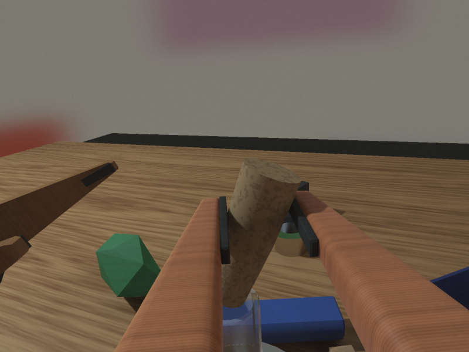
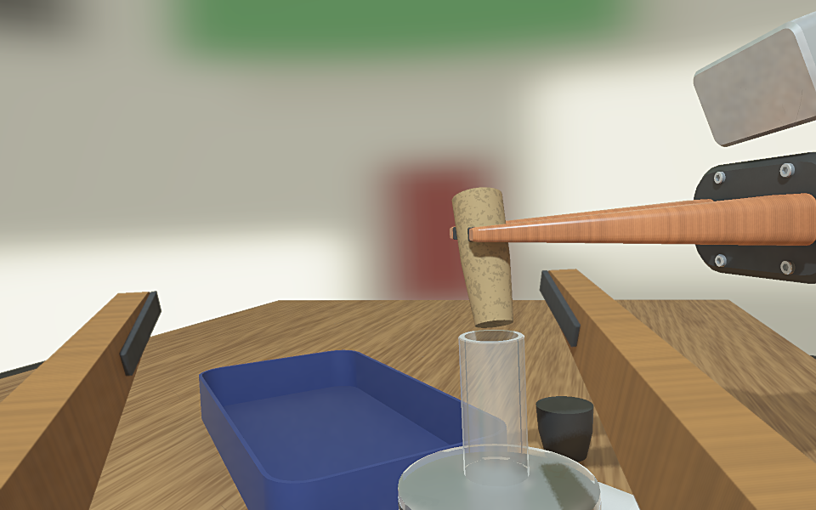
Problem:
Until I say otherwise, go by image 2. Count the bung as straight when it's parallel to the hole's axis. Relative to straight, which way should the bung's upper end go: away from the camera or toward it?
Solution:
Its upper end should go toward the camera.
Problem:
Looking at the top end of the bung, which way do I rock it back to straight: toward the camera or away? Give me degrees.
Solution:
Toward the camera, 21°
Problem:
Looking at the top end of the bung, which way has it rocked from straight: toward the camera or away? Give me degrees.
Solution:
Away from the camera, 21°
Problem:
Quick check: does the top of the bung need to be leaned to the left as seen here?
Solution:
No.
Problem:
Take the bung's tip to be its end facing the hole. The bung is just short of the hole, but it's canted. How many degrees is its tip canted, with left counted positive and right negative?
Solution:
-6°
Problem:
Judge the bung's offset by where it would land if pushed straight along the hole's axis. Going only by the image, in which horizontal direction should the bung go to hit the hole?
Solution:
Leftward
